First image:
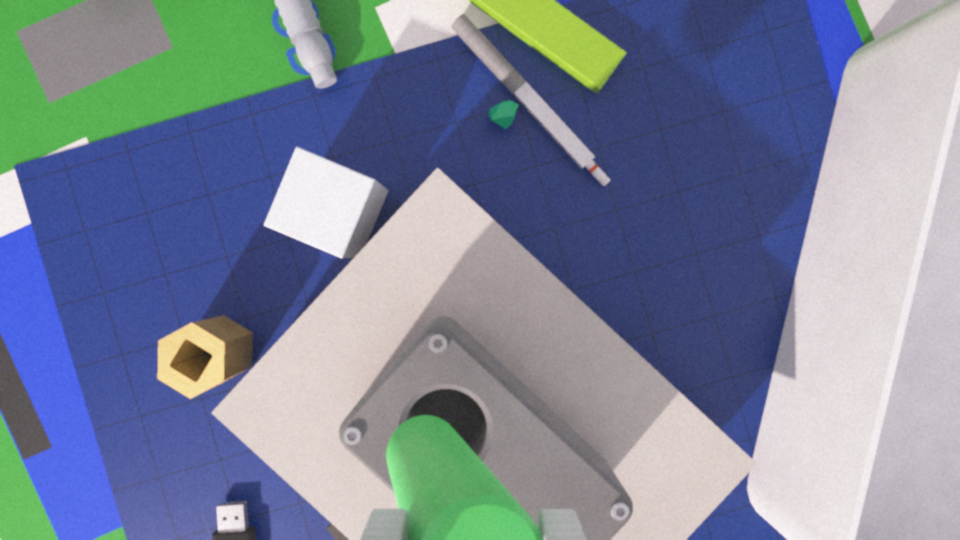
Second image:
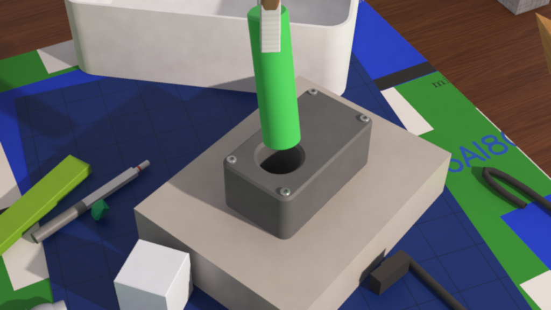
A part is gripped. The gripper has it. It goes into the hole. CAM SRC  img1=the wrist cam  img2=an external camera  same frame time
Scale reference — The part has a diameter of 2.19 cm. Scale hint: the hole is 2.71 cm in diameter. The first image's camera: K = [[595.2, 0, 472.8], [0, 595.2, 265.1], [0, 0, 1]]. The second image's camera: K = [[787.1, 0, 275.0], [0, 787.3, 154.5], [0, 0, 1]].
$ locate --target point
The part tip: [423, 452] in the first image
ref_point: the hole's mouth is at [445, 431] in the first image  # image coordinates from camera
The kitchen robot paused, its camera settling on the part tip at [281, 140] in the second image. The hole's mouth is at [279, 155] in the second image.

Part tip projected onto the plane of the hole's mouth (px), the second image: [281, 162]
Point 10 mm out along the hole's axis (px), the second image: [279, 143]
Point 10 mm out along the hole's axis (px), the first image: [444, 441]
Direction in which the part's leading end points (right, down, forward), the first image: [-0.20, 0.08, 0.98]
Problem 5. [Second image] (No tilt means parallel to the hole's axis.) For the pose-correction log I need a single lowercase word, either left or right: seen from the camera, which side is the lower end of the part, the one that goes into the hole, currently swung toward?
right
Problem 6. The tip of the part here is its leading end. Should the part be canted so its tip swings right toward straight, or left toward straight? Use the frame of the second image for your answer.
Left
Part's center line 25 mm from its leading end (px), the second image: [277, 103]
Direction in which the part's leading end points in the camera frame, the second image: [0.10, 0.82, 0.56]
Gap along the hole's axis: 0.018 m
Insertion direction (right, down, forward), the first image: [0.00, -0.01, 1.00]
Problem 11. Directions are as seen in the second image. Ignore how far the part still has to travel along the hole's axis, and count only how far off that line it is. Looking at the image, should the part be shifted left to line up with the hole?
Yes
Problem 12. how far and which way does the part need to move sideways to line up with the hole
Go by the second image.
1 mm left
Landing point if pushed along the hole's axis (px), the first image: [428, 433]
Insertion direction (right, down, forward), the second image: [-0.01, 0.70, 0.71]
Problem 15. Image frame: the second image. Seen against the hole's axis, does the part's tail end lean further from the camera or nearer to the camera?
Further
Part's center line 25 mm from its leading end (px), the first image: [435, 474]
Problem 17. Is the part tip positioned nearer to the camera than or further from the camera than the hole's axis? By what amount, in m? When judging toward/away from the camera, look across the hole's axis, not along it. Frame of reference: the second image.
0.006 m nearer
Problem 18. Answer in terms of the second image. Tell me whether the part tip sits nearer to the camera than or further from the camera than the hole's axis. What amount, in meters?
0.006 m nearer
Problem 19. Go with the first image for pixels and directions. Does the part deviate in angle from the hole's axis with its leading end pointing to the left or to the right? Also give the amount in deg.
10° left
